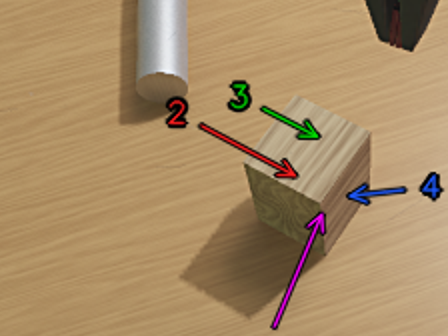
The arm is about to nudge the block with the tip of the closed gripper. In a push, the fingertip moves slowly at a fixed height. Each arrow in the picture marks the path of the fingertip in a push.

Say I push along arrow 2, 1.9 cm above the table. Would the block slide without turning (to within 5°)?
Yes.
